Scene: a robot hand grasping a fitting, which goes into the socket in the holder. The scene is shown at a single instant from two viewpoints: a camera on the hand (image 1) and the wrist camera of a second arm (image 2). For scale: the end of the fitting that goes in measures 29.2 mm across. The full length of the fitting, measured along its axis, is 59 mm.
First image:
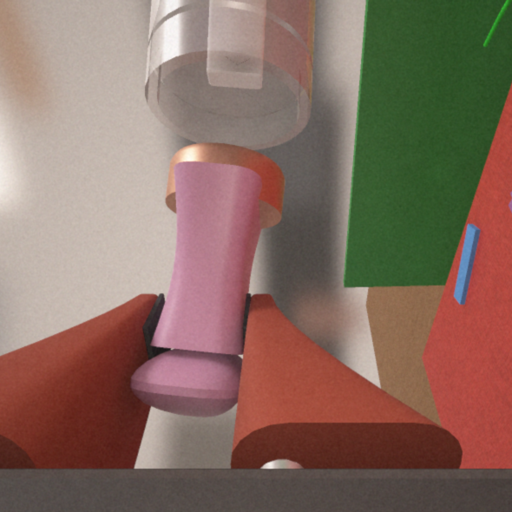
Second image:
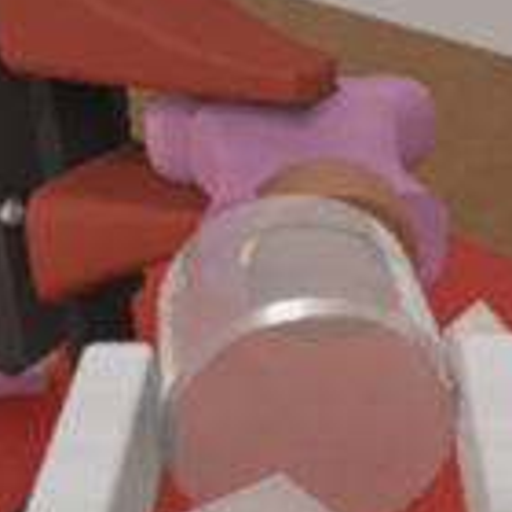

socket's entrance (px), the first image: [229, 110]
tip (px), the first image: [229, 171]
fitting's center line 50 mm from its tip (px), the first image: [205, 366]
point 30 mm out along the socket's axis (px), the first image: [222, 234]
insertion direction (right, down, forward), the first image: [0.05, -1.00, 0.08]
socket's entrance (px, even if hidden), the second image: [290, 314]
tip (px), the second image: [332, 272]
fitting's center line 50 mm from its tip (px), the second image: [294, 136]
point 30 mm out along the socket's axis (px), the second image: [271, 223]
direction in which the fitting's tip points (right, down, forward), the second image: [0.16, 0.62, -0.77]
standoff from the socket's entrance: 11 mm
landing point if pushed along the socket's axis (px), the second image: [343, 309]
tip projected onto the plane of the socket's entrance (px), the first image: [231, 129]

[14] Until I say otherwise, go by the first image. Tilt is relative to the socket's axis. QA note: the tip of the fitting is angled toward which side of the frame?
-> Right

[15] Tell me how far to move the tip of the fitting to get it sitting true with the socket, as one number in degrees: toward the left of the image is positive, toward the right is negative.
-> 3.3°

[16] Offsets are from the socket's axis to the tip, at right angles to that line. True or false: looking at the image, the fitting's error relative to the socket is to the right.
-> True

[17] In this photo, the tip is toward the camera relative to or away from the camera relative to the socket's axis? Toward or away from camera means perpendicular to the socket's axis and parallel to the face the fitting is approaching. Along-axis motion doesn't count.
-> away

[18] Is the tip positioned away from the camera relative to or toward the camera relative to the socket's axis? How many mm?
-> away, 8 mm

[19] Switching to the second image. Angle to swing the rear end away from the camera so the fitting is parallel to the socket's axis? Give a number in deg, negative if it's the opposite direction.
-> 3.3

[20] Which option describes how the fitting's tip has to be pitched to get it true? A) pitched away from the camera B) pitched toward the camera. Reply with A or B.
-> B
